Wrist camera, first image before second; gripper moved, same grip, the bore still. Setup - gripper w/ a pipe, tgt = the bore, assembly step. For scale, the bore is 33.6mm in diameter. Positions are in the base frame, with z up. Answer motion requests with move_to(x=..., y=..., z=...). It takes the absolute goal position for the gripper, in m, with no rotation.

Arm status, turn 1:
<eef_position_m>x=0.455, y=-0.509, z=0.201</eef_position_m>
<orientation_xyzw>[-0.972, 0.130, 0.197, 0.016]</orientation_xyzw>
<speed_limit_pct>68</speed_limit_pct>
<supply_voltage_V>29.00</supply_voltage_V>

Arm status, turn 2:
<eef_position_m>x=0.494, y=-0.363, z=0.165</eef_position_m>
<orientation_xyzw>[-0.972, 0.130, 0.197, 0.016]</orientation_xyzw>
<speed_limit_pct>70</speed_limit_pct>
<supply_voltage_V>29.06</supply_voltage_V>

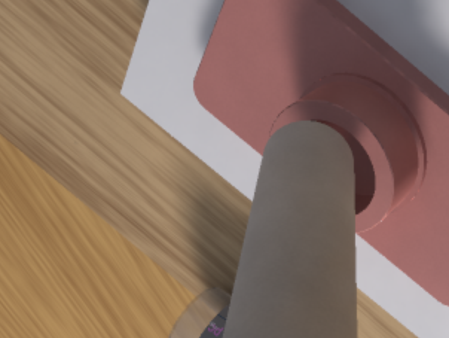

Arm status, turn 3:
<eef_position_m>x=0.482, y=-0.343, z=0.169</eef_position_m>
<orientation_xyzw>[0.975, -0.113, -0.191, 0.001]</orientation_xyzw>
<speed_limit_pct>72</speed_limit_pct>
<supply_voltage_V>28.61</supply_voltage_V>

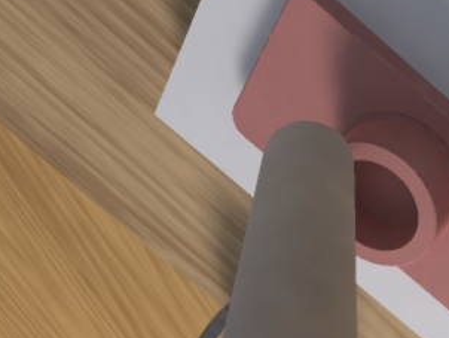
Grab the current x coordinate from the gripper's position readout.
0.482
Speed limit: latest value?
72%
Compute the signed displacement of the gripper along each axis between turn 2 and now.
x=-0.012, y=0.020, z=0.004
